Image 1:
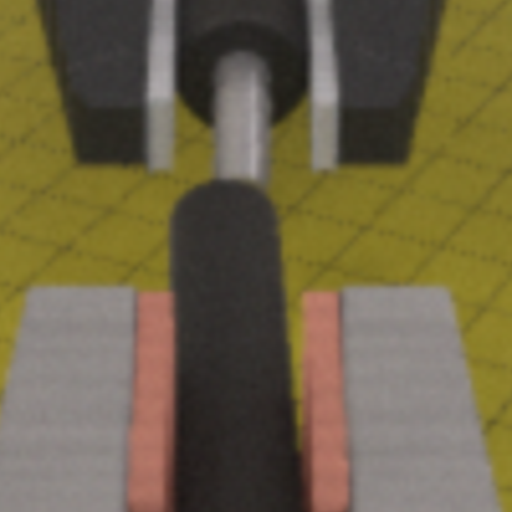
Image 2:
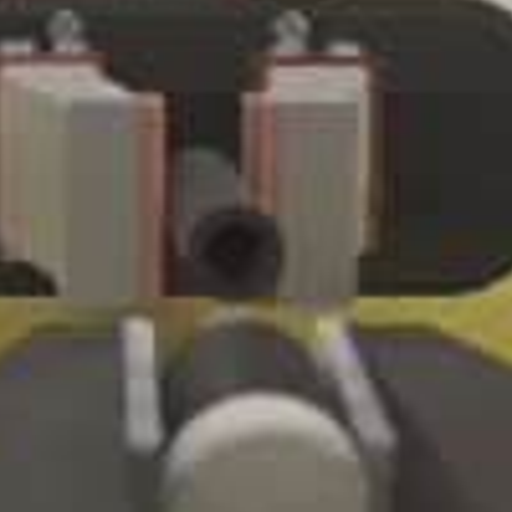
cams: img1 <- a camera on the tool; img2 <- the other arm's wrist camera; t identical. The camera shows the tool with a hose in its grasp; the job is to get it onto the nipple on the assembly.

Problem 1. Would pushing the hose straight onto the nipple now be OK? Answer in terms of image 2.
Not yet. Swing the hose's back end 2° right, pivoting on its leading end. Move the hose 2 mm left and 4 mm down in the image. Then slide it straight on.
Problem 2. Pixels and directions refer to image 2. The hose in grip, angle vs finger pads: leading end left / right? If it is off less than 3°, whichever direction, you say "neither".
neither
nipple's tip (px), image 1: [242, 196]
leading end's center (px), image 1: [223, 224]
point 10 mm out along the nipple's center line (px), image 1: [242, 257]
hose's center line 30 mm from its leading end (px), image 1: [236, 451]
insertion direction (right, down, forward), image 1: [0.00, -0.60, 0.80]
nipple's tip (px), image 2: [225, 332]
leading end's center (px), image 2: [235, 254]
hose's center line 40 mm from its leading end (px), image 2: [201, 192]
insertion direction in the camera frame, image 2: [0.02, 0.20, -0.98]
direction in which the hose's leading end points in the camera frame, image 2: [0.05, 0.17, -0.98]
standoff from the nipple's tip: 12 mm
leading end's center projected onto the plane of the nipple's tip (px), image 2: [243, 282]
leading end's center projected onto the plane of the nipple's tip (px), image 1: [224, 152]
